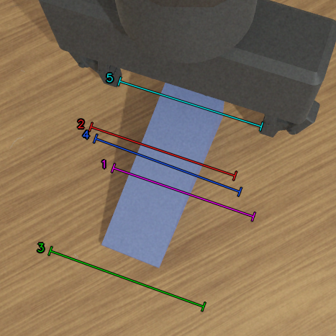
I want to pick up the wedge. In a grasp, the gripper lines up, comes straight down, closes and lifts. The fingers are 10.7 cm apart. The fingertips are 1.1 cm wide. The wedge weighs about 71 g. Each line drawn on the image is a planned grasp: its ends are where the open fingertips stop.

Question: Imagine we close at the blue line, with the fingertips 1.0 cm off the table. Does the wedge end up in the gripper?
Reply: Yes
